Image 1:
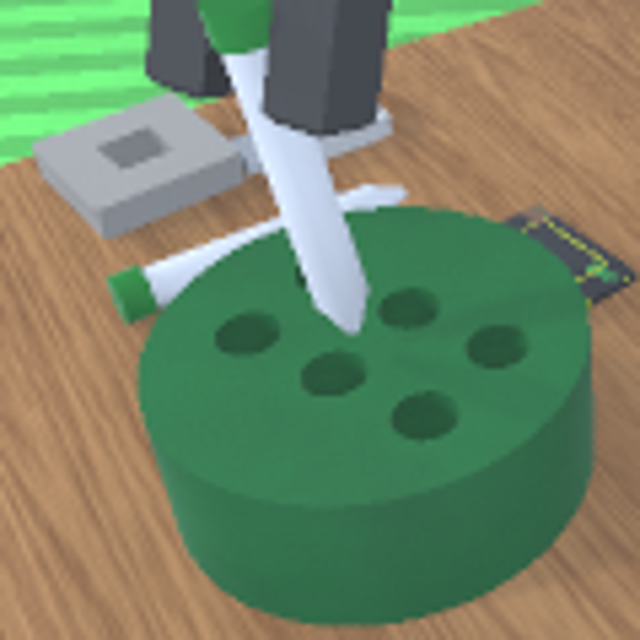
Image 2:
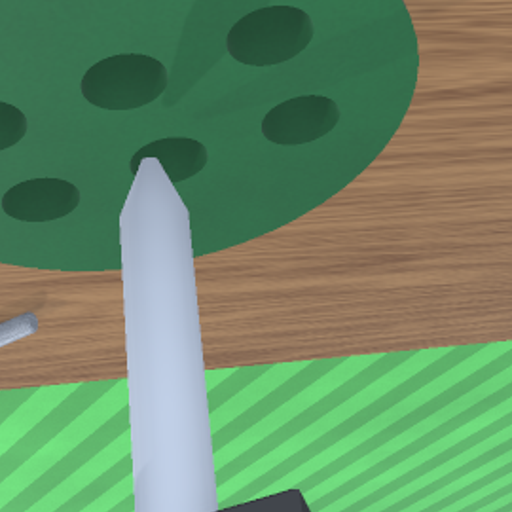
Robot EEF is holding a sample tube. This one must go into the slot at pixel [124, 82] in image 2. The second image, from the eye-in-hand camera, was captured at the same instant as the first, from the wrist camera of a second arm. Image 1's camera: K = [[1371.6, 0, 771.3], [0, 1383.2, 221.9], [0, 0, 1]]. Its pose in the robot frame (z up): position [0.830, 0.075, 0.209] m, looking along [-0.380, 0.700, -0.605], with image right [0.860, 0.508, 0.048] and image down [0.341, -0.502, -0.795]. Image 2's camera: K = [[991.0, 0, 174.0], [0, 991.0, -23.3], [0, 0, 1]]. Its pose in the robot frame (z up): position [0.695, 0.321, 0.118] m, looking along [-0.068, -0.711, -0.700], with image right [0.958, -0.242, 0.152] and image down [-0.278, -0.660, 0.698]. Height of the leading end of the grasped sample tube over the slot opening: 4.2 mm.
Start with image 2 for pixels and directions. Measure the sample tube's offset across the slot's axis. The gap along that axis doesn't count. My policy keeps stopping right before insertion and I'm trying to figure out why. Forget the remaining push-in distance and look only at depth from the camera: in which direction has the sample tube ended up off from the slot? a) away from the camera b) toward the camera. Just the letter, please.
a
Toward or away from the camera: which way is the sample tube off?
Away from the camera
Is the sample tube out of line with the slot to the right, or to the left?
right
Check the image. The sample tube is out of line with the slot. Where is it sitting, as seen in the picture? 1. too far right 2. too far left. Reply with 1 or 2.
1
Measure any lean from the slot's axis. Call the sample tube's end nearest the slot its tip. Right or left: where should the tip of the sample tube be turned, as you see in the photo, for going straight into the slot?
left
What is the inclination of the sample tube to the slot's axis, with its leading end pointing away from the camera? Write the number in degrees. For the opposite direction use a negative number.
-6
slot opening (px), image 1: (409, 308)
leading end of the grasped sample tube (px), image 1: (353, 330)
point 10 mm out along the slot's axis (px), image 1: (403, 267)
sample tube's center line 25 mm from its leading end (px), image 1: (316, 223)
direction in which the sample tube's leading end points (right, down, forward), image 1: [0.07, 0.78, 0.62]
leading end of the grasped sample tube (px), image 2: (149, 161)
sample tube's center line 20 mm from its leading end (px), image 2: (160, 296)
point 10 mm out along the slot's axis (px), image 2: (133, 142)
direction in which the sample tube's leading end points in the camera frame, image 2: [-0.08, -0.77, 0.63]
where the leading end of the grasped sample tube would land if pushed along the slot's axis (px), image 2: (145, 137)
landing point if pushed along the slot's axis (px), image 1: (356, 346)
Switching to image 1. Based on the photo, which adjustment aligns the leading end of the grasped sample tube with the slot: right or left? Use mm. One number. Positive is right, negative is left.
+11
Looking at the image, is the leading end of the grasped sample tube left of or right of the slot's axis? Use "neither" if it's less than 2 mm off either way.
left
